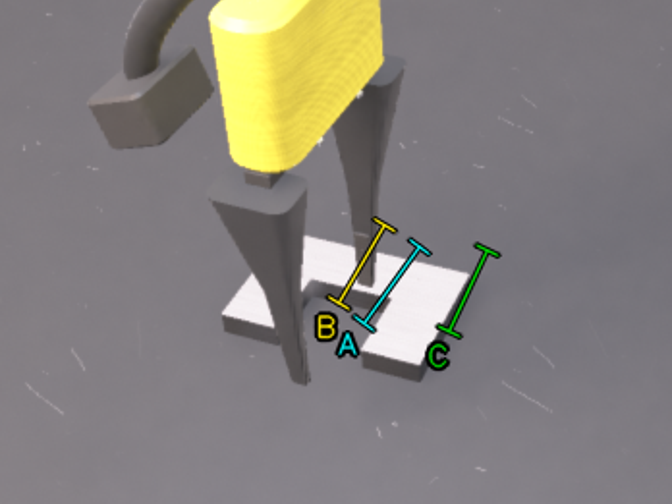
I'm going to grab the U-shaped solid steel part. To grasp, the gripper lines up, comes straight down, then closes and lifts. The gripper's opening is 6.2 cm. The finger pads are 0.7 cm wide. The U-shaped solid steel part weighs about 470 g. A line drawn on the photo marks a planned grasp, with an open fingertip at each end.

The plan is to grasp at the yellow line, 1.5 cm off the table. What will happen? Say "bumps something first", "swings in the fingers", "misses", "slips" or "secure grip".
misses
